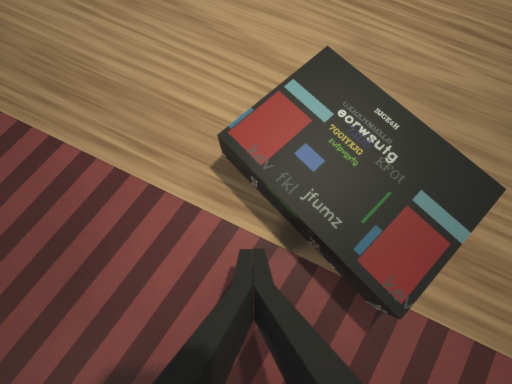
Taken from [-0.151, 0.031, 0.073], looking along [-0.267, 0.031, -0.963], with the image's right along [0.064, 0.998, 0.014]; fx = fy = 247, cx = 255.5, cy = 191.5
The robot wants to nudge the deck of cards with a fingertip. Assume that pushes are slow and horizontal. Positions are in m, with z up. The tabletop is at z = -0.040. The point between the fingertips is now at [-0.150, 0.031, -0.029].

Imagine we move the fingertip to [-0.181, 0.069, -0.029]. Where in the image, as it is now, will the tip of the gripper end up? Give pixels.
[334, 184]

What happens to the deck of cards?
It slides along with almost no turn.
